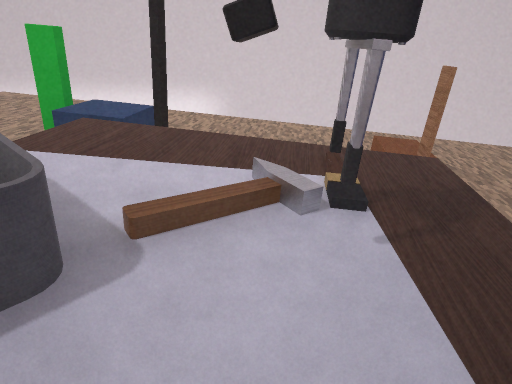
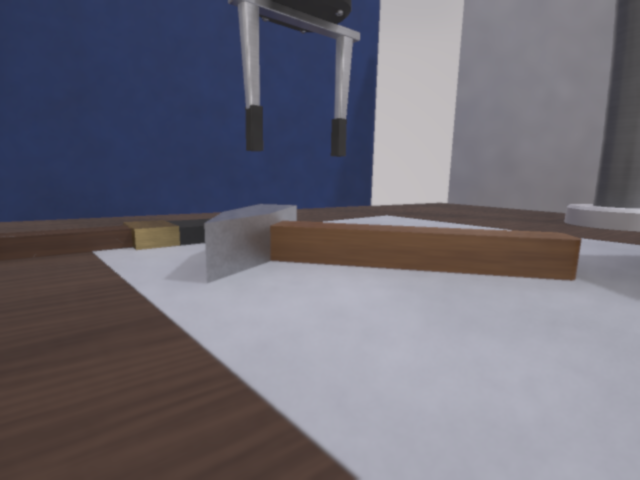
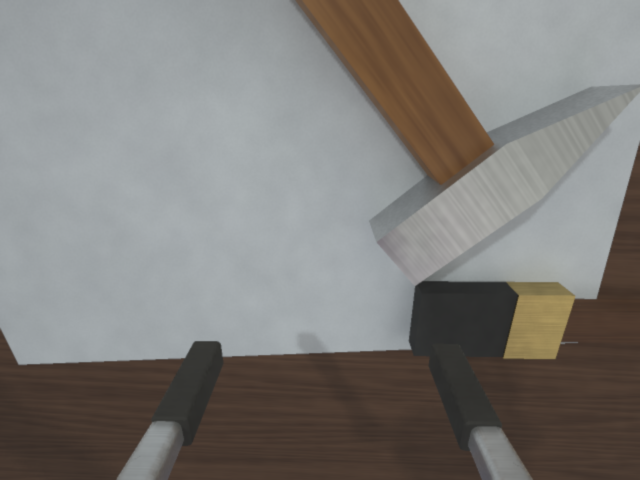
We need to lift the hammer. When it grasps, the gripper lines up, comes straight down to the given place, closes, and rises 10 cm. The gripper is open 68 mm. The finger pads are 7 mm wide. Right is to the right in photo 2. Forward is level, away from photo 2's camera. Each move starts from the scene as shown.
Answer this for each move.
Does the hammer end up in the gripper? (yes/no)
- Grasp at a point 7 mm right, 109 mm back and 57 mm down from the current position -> no
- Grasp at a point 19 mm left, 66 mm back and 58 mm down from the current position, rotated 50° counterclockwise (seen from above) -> no
